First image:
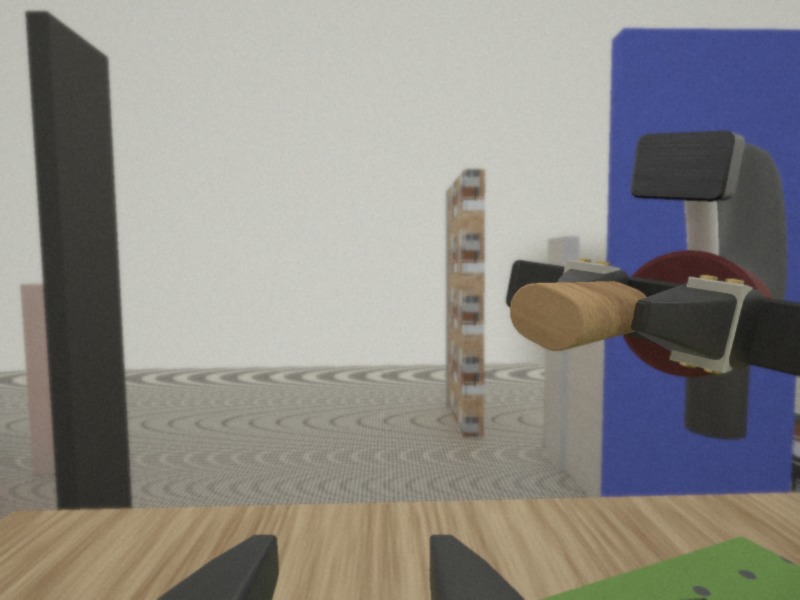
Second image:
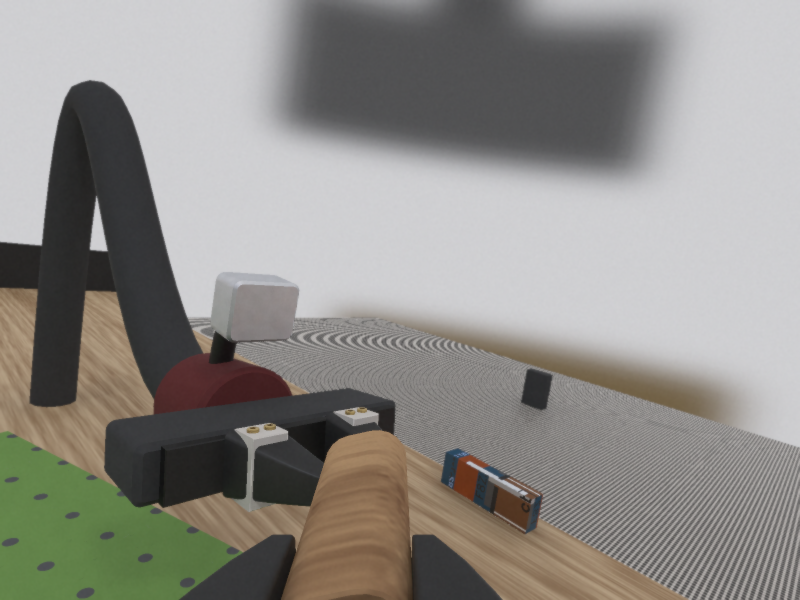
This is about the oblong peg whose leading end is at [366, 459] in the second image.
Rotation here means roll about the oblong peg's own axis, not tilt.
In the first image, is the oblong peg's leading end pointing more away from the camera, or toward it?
Toward
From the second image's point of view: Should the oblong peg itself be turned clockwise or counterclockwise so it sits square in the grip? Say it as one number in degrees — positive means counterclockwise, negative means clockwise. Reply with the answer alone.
-13
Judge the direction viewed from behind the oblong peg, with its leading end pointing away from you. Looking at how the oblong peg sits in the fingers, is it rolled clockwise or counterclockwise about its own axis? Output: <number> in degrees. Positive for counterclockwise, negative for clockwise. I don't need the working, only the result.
13
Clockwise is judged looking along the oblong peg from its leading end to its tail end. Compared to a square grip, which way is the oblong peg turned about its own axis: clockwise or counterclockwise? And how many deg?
Clockwise, 13°
